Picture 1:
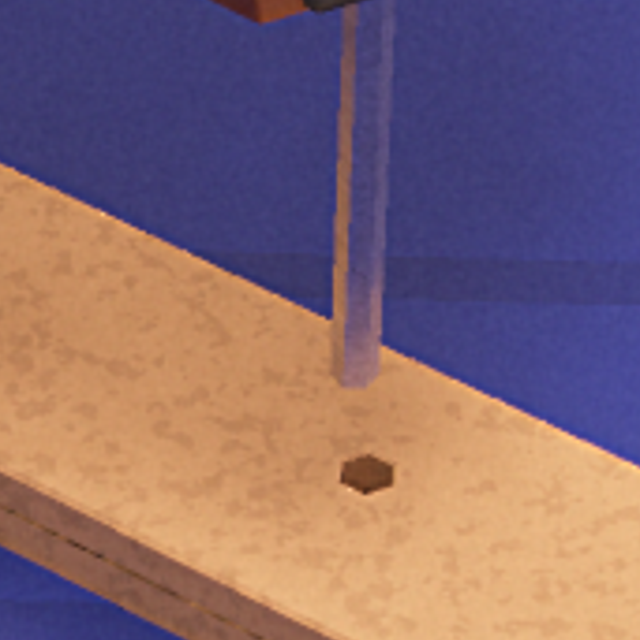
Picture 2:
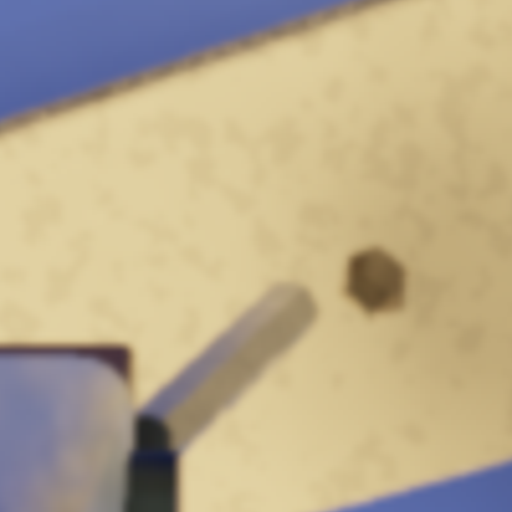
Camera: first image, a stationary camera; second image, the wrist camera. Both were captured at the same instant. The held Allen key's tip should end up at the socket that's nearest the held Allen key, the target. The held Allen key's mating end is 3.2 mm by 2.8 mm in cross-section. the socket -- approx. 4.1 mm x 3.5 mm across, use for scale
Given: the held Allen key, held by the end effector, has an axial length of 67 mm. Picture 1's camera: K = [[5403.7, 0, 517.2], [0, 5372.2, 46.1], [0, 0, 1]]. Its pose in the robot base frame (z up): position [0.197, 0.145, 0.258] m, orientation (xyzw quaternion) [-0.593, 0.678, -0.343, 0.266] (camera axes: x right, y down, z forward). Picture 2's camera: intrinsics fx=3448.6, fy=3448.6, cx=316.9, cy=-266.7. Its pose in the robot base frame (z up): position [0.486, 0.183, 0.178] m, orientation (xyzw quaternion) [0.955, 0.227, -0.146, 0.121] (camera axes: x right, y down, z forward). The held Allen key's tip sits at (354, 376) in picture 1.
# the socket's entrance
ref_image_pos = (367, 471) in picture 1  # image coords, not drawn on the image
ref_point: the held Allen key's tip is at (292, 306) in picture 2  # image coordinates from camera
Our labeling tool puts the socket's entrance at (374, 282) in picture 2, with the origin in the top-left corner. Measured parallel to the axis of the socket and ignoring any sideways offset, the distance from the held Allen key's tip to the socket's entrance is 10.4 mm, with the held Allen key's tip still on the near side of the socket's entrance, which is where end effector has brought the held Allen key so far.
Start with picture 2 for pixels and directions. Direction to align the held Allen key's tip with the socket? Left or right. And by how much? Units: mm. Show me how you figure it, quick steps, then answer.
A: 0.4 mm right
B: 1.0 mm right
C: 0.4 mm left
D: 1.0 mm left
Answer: Tip at (292, 306), socket at (374, 282)
Gap along the axis ≈ 10.4 mm
Pushed straight in, it lands at (357, 245)
Its miss has a component of 16.8 px left
Scale that way ≈ 17.49 px/mm
Offset = 16.8 / 17.49 = 1.0 mm
Answer: B
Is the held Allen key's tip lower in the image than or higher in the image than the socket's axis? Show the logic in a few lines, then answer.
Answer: Tip at (292, 306), socket at (374, 282)
Gap along the axis ≈ 10.4 mm
Pushed straight in, it lands at (357, 245)
Its miss has a component of 34.5 px up in the image
Scale that way ≈ 17.56 px/mm
Offset = 34.5 / 17.56 = 2.0 mm
Answer: Higher
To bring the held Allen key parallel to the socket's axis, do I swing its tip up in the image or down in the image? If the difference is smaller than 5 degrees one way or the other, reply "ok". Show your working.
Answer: Tip at (292, 306)
10 mm back along its center line: (223, 372)
If it were straight, that would be at (223, 371)
The difference has a component of 0.4 px down in the image
At about 19.42 px/mm, that's 0.4 / 19.42 = 0.0 mm
Its back end leans asin(0.0 / 10) = 0° that way
Answer: ok
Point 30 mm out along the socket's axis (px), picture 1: (380, 131)
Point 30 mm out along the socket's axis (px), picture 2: (169, 483)
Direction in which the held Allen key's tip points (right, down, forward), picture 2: [0.33, -0.17, 0.93]
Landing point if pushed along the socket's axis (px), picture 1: (350, 490)
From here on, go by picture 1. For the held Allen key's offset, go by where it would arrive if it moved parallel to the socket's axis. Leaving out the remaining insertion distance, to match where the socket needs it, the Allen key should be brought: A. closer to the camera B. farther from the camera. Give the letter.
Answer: B
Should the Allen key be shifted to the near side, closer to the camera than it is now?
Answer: No
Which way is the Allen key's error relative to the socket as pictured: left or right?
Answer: Left
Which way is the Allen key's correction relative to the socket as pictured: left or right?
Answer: Right
